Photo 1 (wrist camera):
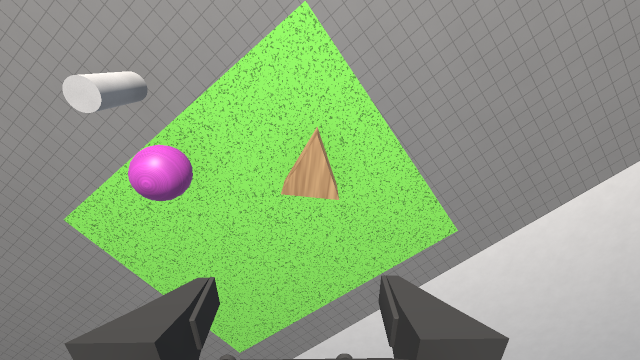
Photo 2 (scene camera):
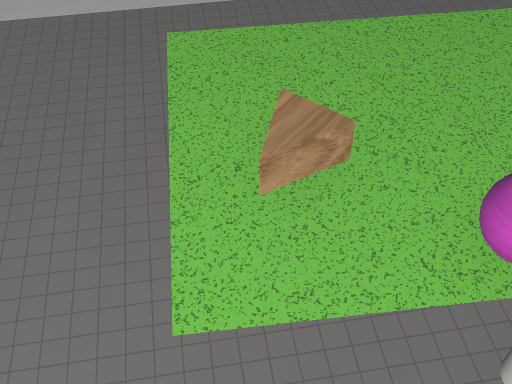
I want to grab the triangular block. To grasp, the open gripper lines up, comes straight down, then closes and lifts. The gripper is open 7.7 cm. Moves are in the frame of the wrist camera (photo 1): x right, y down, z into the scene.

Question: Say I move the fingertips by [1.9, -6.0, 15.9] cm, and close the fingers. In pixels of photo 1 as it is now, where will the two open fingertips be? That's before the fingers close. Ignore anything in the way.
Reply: [291, 172] and [364, 172]

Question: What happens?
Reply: A finger hits the triangular block on the way in.

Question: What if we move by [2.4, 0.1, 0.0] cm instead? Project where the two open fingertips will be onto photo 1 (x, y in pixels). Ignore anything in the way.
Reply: [268, 291] and [430, 289]

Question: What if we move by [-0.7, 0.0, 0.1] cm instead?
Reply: [204, 289] and [365, 287]

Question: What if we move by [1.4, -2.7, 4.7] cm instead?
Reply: [265, 220] and [385, 219]

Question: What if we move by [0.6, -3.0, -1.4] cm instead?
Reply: [220, 232] and [401, 230]

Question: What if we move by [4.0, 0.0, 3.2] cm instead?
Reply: [306, 268] and [435, 267]

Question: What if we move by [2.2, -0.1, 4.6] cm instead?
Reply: [279, 260] and [399, 259]

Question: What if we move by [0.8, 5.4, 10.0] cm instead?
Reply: [271, 307] and [363, 306]

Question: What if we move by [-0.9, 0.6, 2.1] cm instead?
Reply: [215, 286] and [354, 285]
